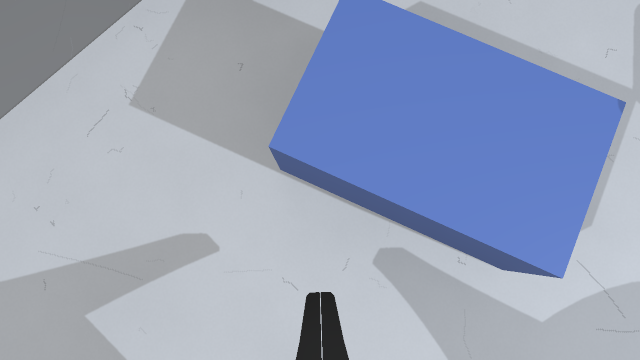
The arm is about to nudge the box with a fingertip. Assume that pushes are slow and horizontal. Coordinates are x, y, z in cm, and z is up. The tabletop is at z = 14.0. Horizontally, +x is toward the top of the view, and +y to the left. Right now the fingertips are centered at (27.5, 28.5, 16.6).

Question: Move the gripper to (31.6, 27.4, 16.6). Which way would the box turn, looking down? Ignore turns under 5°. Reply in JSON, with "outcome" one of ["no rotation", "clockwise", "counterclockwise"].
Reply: {"outcome": "clockwise"}

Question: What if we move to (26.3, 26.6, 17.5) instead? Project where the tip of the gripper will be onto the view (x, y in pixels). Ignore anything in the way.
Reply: (400, 351)

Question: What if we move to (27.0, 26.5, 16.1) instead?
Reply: (391, 314)

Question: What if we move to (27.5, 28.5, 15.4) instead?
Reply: (320, 291)

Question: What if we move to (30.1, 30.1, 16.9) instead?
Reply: (258, 197)

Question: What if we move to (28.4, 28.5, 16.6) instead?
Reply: (320, 261)
